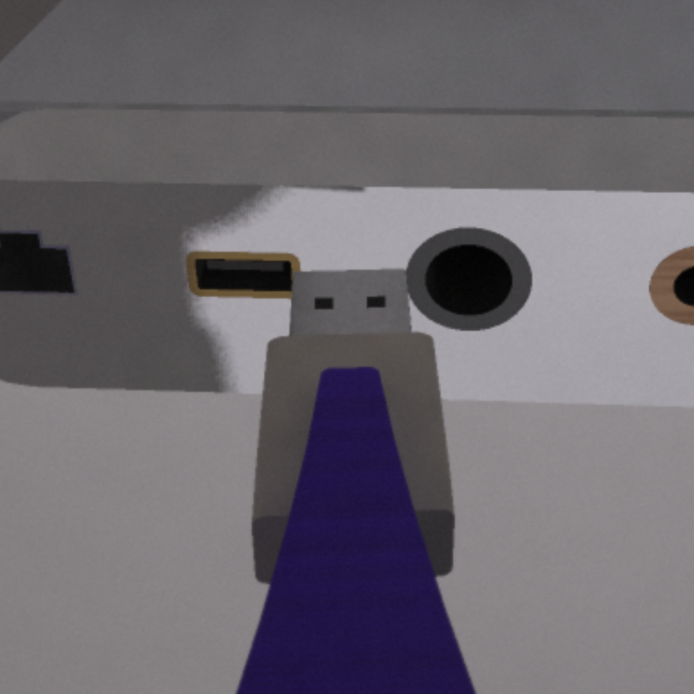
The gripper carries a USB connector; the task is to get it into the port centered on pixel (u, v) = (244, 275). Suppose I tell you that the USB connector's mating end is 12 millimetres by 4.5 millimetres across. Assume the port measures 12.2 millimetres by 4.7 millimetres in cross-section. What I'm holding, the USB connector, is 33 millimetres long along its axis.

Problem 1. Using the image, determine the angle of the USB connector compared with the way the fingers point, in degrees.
0°
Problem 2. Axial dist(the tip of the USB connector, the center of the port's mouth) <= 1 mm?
No
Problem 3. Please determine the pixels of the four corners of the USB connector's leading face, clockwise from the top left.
(292, 270), (405, 267), (405, 301), (294, 304)
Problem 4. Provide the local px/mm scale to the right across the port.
8.0
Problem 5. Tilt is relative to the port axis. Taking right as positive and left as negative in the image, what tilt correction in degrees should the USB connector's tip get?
6°
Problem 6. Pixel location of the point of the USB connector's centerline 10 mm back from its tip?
(350, 348)
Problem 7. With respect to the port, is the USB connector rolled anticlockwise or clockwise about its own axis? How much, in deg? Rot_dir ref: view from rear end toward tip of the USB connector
Clockwise, 1°
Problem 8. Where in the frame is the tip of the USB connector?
(349, 285)
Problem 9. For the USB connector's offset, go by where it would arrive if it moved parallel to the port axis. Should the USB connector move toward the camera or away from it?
away
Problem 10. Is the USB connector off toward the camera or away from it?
toward
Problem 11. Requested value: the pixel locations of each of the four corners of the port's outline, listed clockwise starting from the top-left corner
(194, 258), (291, 260), (293, 291), (198, 289)
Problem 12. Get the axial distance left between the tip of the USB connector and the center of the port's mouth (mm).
15.1 mm
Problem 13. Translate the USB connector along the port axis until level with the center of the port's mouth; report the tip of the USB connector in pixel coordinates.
(362, 208)
